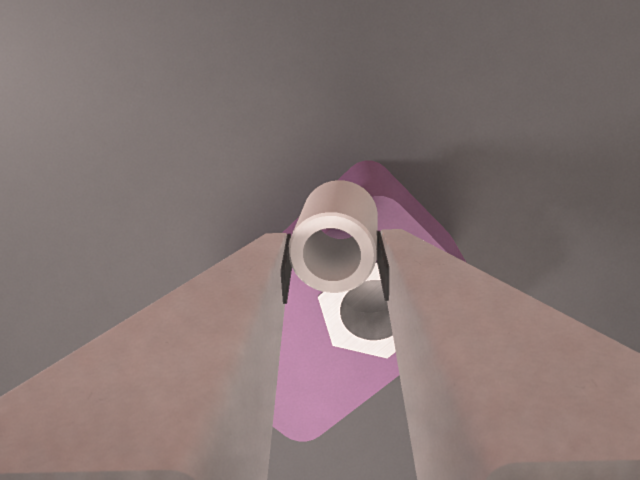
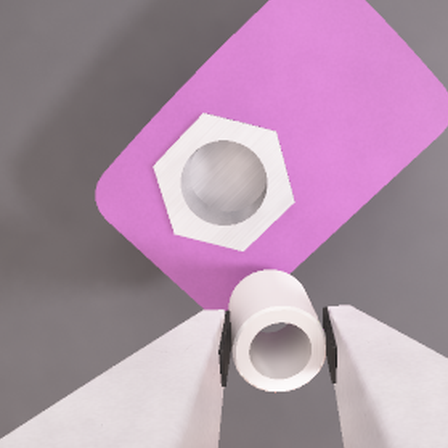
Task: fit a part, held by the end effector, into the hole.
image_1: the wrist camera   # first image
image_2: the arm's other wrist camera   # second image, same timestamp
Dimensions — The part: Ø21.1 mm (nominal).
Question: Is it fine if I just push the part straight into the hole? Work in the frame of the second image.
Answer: Not yet. Tilt the part's tail end 6° left, pivoting on its leading end. Move the part 15.7 mm left and 30.5 mm to the near side. Then guide it straight in.
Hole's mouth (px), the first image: [374, 310]
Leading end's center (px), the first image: [340, 216]
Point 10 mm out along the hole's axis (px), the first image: [377, 328]
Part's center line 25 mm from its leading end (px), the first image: [332, 253]
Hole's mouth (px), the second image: [223, 183]
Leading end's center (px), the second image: [268, 308]
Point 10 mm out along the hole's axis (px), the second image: [220, 190]
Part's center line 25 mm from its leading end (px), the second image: [280, 349]
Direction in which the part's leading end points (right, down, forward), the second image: [-0.09, -0.38, 0.92]
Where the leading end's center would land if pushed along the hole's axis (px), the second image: [268, 304]
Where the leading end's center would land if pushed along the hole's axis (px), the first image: [339, 213]

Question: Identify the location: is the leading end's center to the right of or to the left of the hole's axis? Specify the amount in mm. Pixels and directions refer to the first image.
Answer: Left, 6.6 mm

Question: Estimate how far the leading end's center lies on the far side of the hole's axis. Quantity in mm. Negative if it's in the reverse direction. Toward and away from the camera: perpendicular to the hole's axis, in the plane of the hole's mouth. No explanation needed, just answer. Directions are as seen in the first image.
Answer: -33.7

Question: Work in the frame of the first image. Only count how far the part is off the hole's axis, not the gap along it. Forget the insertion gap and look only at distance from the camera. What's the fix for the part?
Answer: Move it away from the camera.
